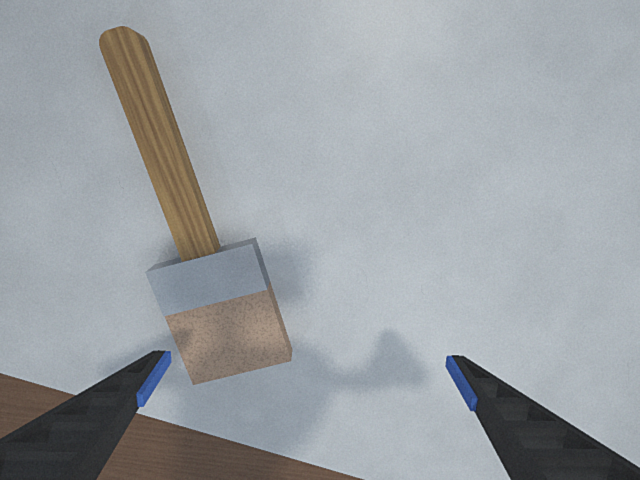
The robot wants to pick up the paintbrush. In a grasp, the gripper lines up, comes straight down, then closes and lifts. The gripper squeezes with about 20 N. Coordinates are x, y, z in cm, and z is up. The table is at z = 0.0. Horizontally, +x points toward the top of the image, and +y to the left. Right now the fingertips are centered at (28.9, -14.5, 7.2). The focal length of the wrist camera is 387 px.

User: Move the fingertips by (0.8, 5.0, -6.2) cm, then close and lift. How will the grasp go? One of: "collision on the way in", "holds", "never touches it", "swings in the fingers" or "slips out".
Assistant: holds

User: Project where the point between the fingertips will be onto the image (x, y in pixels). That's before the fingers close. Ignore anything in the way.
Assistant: (216, 280)
